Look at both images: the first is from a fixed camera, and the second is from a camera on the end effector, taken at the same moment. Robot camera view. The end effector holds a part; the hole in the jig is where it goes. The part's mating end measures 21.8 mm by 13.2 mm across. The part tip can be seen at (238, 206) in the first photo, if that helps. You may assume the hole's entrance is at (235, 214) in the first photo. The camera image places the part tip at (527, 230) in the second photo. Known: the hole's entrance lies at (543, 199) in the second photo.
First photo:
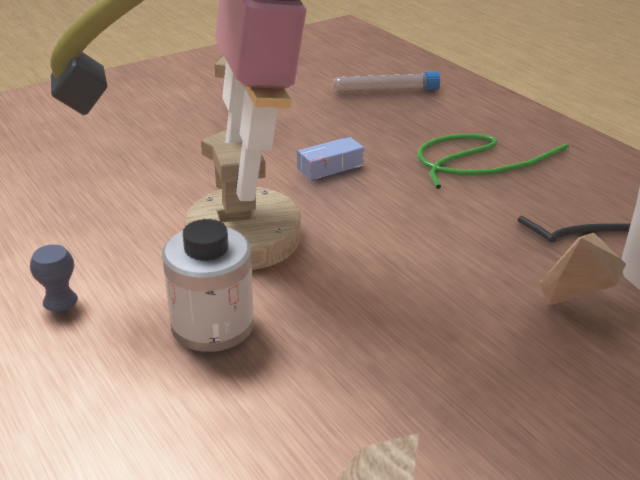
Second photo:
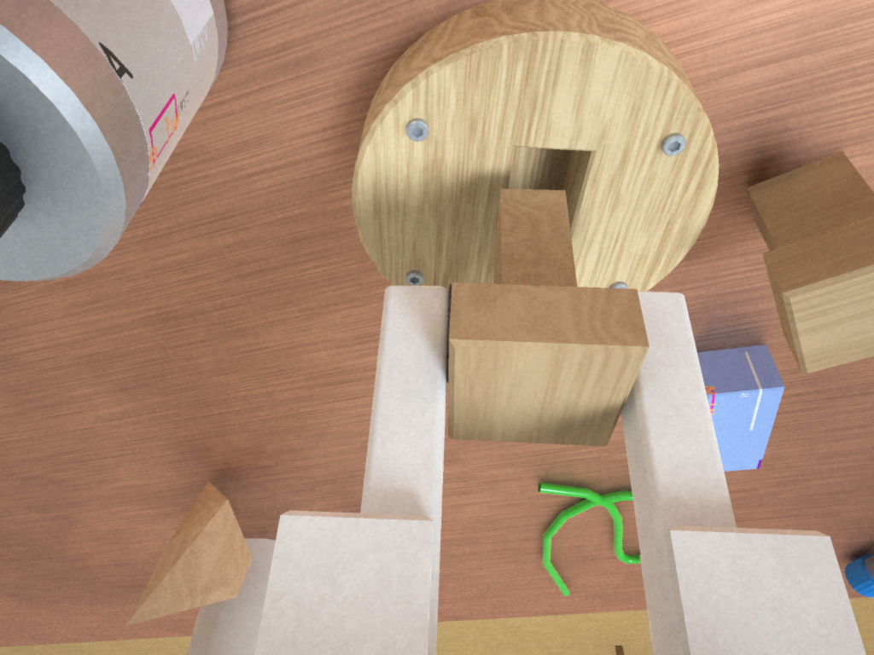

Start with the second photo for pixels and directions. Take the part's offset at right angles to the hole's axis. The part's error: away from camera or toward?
Away from the camera.

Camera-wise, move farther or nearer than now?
Nearer

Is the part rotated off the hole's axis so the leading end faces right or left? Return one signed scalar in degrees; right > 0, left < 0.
2

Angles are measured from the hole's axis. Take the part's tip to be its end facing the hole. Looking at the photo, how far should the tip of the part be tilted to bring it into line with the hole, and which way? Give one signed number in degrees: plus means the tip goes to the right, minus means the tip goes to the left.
-2°

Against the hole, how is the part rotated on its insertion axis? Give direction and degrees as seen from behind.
Anticlockwise 3°

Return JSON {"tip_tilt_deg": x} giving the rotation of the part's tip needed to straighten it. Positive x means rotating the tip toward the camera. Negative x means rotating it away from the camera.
{"tip_tilt_deg": -2}
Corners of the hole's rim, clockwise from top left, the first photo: (217, 210), (250, 206), (254, 217), (220, 222)
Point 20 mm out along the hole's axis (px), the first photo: (234, 190)
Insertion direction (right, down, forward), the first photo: [-0.02, 0.82, 0.57]
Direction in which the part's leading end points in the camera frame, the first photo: [-0.06, 0.81, 0.58]
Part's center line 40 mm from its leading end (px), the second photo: (535, 380)
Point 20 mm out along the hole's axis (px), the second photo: (551, 258)
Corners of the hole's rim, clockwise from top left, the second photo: (515, 148), (592, 153), (567, 243), (500, 239)
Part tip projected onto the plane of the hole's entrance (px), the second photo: (524, 205)
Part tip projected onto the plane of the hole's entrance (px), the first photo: (239, 216)

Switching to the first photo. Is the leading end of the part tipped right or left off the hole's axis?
Left

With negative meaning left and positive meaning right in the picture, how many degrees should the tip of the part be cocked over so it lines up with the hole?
2°
